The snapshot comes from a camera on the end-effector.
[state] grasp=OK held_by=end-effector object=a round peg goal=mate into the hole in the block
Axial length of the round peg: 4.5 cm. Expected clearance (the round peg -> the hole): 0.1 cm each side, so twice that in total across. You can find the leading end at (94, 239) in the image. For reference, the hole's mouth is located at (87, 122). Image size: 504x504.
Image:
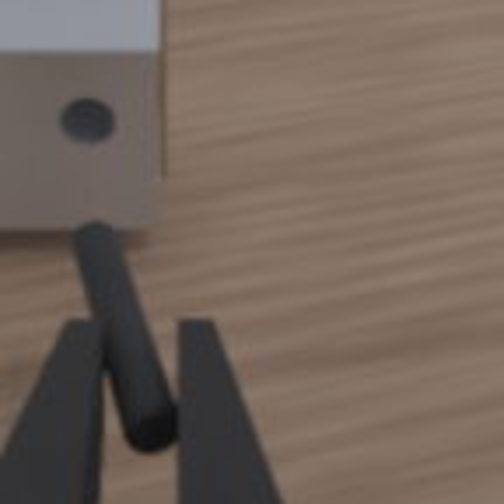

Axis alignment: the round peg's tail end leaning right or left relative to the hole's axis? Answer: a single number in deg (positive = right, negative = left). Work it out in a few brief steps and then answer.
Leading end at (94, 239)
30 mm back along its center line: (130, 357)
If it were straight, that would be at (83, 415)
The difference has a component of 42.3 px right
At about 9.25 px/mm, that's 42.3 / 9.25 = 4.6 mm
Its tail end leans asin(4.6 / 30) = 9° that way, so its leading end points left
Final answer: 9

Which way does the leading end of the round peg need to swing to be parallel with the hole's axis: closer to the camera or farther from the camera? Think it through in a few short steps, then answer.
Leading end at (94, 239)
30 mm back along its center line: (130, 357)
If it were straight, that would be at (83, 415)
The difference has a component of 51.5 px closer to the camera
At about 6.43 px/mm, that's 51.5 / 6.43 = 8.0 mm
Its tail end leans asin(8.0 / 30) = 15° that way, so its leading end points farther from the camera
Final answer: Closer

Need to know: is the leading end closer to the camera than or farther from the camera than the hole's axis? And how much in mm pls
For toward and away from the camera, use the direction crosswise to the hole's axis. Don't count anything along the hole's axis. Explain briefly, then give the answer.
Leading end at (94, 239), hole at (87, 122)
Gap along the axis ≈ 26.1 mm
Pushed straight in, it lands at (101, 119)
Its miss has a component of 3.4 px closer to the camera
Scale that way ≈ 5.9 px/mm
Offset = 3.4 / 5.9 = 0.6 mm
Final answer: Closer, 0.6 mm
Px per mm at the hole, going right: 7.2
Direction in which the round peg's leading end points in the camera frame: [-0.18, -0.45, 0.87]
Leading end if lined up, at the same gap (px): (78, 242)
